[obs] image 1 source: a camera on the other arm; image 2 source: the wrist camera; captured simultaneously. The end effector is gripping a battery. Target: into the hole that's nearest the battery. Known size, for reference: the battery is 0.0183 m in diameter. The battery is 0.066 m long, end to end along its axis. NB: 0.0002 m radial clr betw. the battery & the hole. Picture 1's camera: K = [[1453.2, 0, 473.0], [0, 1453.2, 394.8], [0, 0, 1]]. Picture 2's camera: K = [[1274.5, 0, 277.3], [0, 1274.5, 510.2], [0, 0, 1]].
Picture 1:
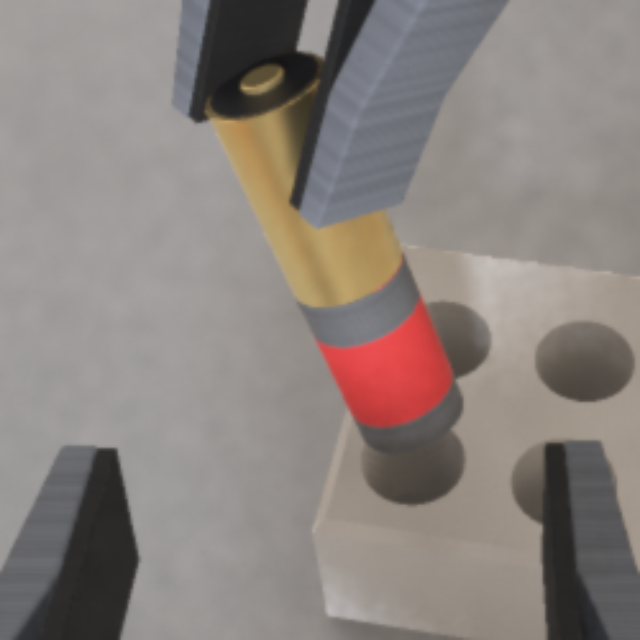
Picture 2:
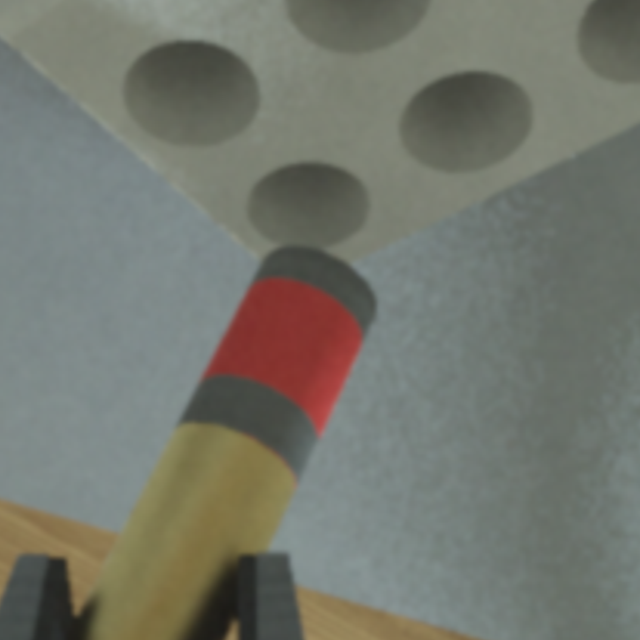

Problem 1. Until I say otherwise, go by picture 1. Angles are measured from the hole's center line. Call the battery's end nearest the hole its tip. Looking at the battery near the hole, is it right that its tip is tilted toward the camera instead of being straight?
Yes
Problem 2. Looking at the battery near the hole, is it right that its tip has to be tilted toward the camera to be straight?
No
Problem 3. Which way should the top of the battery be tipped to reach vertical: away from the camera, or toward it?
toward
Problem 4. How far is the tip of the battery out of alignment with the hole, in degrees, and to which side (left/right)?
16 degrees, right
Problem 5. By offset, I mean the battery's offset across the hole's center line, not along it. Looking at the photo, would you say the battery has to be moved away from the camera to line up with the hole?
Yes
